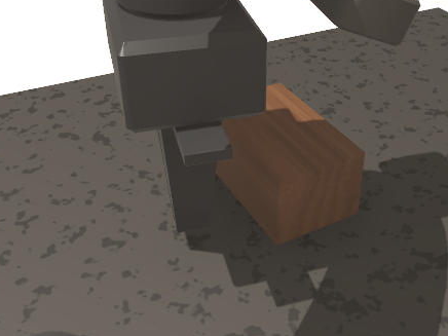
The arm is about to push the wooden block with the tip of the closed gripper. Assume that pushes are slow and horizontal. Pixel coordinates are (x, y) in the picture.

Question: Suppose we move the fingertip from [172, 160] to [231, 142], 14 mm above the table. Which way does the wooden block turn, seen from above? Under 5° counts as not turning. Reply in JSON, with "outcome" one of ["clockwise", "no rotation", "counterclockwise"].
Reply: {"outcome": "clockwise"}
